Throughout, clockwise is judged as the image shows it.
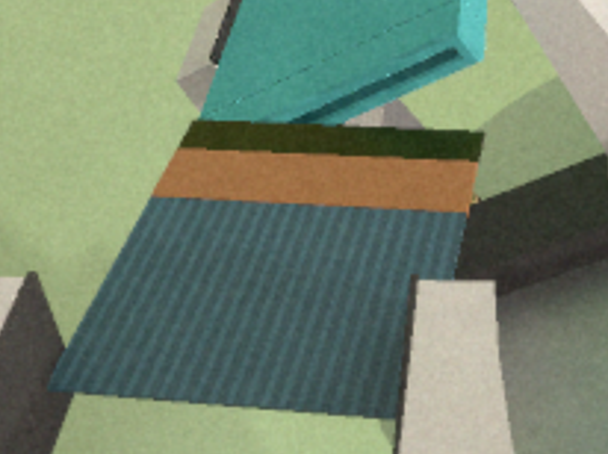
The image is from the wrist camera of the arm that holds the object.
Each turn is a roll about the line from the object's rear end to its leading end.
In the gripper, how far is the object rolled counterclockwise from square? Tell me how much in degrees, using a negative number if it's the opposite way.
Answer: 4.6
